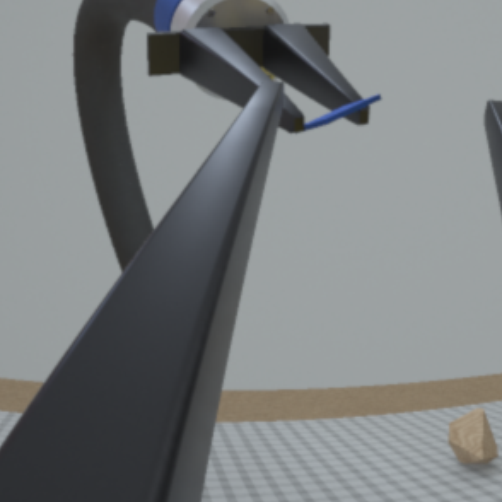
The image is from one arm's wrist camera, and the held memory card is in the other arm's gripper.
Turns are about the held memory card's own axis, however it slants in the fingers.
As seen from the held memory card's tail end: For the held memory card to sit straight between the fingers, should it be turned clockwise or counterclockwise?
Counterclockwise

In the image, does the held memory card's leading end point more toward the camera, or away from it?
Toward
